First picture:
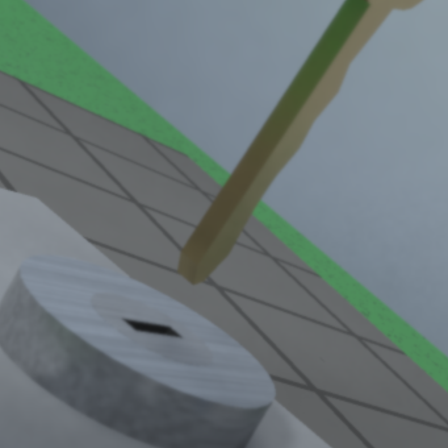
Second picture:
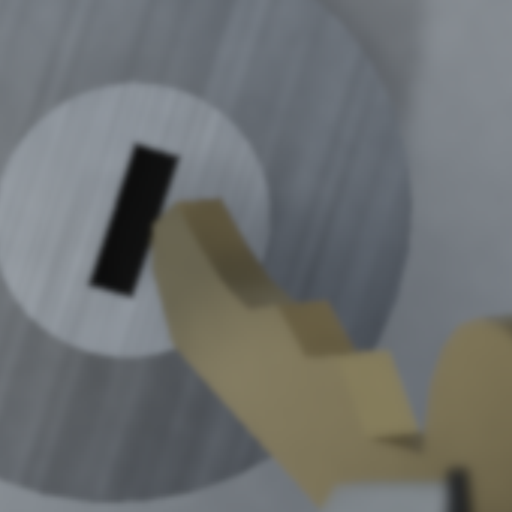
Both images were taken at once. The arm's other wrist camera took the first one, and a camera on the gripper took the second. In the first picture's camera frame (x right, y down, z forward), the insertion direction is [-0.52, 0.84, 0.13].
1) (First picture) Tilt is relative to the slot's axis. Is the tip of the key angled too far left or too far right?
Too far left
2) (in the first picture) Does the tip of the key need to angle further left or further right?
Further right
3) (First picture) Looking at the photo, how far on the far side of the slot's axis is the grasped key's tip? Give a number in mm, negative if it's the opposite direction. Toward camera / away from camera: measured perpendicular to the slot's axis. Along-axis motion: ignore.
0
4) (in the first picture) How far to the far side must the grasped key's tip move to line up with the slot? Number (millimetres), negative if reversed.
0
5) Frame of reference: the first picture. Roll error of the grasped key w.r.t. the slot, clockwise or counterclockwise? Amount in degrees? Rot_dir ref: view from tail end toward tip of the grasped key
Counterclockwise, 20 degrees
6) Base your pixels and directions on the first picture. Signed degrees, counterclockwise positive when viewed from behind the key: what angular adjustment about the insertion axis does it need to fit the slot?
-20
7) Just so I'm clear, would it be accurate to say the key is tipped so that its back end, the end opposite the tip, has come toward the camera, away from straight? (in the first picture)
Yes
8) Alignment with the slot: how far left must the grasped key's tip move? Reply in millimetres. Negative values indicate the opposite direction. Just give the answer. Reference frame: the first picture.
1
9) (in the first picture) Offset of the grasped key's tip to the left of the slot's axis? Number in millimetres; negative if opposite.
-1
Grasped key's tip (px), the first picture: [190, 276]
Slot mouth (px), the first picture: [153, 328]
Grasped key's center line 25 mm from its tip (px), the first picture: [334, 60]
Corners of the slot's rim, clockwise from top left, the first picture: [120, 318], [169, 326], [184, 338], [135, 331]
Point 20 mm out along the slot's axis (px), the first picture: [257, 148]
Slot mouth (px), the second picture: [133, 220]
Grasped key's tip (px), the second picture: [175, 245]
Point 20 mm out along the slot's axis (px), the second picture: [226, 296]
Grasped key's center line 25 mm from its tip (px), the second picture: [387, 461]
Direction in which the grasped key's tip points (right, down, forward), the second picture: [-0.45, -0.28, 0.85]
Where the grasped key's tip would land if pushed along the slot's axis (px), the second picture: [148, 224]
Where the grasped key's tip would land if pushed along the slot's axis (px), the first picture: [157, 332]
